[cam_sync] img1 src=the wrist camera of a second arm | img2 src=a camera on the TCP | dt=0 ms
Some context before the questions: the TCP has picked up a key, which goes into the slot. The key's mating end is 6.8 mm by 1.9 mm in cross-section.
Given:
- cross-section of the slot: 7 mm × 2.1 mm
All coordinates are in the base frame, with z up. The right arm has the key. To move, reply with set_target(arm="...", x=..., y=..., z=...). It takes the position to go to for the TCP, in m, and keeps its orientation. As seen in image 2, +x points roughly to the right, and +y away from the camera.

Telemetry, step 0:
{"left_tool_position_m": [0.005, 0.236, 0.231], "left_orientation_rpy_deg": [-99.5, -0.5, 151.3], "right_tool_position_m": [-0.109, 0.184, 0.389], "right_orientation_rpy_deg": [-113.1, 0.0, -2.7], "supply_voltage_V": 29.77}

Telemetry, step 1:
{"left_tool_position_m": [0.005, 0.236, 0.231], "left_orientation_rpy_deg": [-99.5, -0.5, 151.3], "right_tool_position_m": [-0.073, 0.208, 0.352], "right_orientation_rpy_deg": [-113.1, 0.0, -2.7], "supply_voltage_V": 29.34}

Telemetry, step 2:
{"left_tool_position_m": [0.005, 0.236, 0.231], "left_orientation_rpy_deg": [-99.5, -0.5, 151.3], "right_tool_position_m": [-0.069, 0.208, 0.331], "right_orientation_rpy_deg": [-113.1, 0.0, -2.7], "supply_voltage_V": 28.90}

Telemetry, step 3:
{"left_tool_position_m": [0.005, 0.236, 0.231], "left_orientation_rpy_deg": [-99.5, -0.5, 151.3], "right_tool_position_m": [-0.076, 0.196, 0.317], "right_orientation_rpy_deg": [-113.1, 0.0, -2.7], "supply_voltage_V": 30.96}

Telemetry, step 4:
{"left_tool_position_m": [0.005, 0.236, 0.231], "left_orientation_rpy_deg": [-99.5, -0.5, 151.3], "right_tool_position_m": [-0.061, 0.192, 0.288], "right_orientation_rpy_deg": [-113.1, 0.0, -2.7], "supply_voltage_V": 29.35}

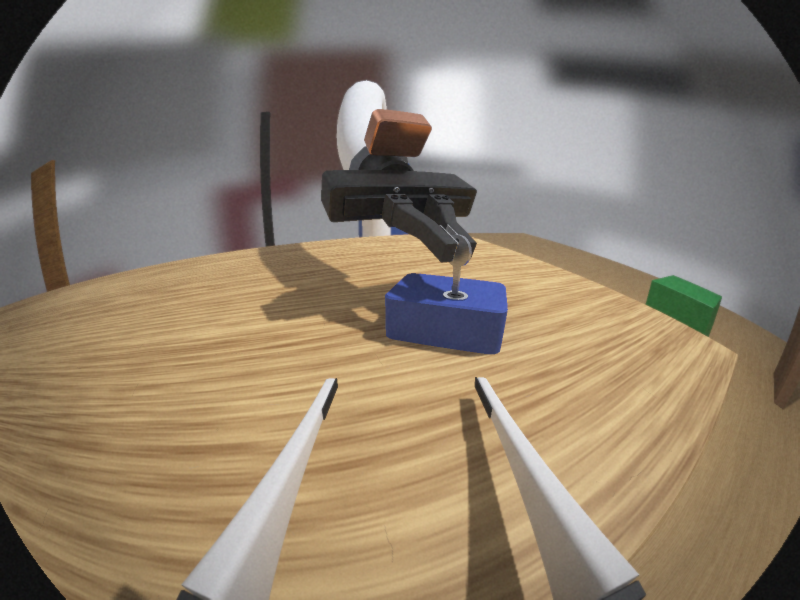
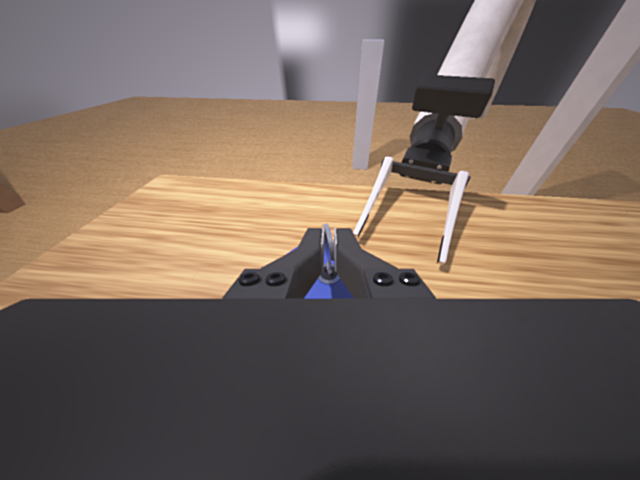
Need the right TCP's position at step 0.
[-0.109, 0.184, 0.389]
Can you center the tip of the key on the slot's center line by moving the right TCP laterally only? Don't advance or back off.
set_target(arm="right", x=-0.061, y=0.193, z=0.288)
